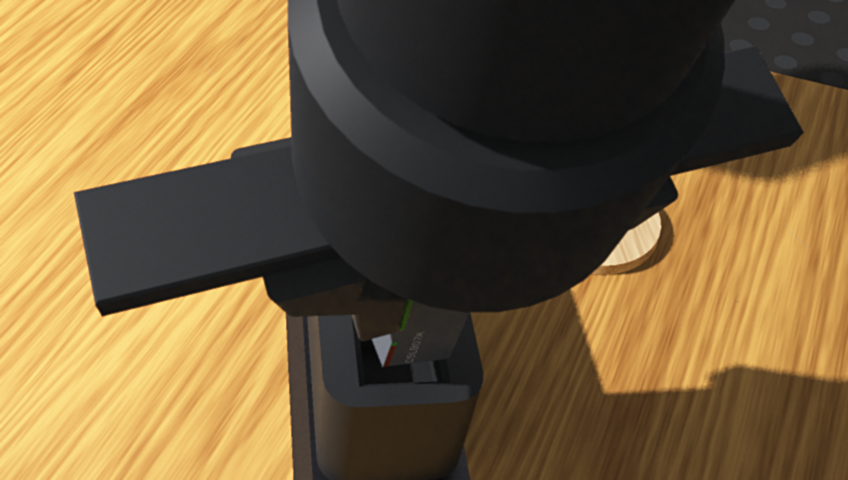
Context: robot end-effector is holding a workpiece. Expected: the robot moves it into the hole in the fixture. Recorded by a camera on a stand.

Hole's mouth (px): (399, 346)
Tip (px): (404, 335)
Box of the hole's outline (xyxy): [358, 315, 443, 380]
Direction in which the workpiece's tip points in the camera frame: [-0.26, 0.71, 0.65]
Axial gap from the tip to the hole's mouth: 0.3 cm
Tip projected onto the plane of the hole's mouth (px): (402, 344)
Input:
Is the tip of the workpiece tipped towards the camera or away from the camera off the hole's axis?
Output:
Towards
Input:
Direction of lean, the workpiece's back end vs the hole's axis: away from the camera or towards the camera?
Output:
Away
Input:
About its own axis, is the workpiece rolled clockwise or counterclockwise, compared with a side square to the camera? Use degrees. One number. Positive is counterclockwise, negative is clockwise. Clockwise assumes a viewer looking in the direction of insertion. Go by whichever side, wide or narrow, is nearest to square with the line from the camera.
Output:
35
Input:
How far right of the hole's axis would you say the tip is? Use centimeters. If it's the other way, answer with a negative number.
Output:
0.1
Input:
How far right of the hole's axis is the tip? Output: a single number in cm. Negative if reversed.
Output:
0.1
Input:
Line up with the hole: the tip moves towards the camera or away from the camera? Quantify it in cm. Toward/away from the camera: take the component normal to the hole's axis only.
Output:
Towards, 0.1 cm
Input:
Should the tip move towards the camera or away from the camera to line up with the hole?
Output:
Towards
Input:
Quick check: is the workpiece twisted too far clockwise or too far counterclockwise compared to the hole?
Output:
counterclockwise
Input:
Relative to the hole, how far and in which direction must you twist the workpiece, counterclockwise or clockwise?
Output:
Twist it 11° clockwise.
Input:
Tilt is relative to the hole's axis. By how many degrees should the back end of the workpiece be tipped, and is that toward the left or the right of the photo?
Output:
7°, toward the left.
